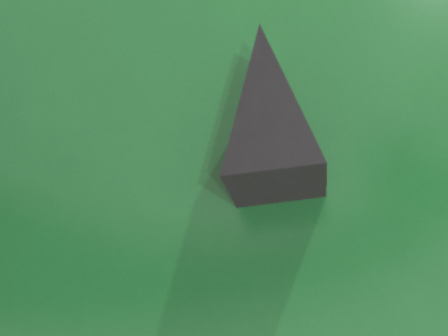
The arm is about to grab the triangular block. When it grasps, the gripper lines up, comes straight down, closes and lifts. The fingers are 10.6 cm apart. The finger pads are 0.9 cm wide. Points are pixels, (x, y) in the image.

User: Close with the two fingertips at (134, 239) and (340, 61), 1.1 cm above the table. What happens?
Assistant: It's held firmly, and lifts cleanly.
